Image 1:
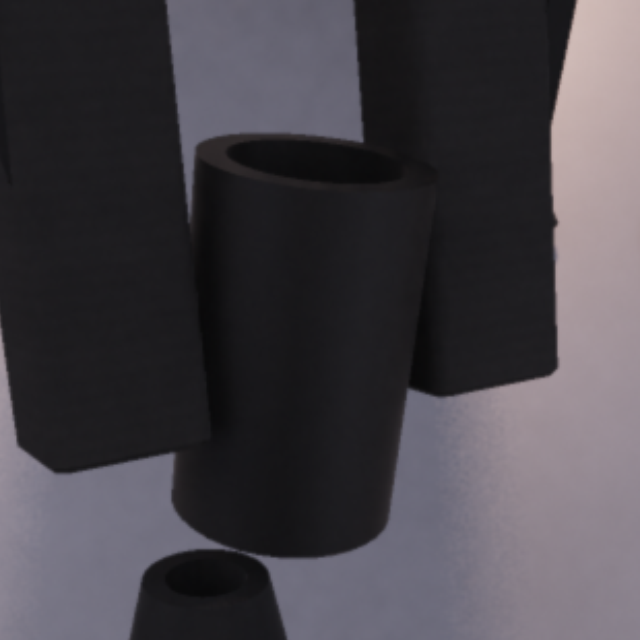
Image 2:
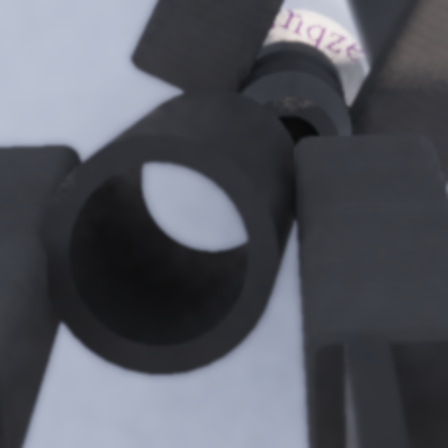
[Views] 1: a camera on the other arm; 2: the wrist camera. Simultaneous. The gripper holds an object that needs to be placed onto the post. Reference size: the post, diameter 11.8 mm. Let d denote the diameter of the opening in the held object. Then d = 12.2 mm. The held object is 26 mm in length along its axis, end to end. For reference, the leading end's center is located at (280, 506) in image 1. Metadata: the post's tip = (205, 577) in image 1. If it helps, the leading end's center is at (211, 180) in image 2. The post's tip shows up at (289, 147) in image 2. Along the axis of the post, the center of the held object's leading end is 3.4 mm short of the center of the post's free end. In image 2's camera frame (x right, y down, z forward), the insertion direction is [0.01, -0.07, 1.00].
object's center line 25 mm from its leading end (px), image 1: (316, 172)
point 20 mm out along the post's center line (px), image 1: (196, 308)
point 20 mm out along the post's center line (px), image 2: (289, 215)
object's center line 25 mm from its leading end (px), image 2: (160, 252)
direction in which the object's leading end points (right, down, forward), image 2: [0.09, 0.01, 1.00]
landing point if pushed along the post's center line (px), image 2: (213, 169)
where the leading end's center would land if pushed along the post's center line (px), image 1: (280, 547)
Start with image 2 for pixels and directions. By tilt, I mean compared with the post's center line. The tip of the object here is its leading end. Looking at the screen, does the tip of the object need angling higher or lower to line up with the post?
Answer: Higher
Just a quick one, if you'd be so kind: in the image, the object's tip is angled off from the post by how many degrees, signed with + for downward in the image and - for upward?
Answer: +5°
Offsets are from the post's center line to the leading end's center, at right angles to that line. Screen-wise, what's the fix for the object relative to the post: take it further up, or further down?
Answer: Take it further up on the screen.
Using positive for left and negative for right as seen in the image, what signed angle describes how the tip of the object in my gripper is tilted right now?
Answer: -4°
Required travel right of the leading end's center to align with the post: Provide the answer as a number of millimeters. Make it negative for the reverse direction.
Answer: +6.9
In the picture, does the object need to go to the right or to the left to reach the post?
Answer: It needs to go to the right.
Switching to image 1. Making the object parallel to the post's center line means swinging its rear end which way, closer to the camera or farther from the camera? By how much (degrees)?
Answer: farther, 3°
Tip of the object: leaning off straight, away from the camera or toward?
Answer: Away
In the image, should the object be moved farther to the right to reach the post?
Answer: No
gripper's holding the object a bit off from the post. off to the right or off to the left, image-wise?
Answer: to the right
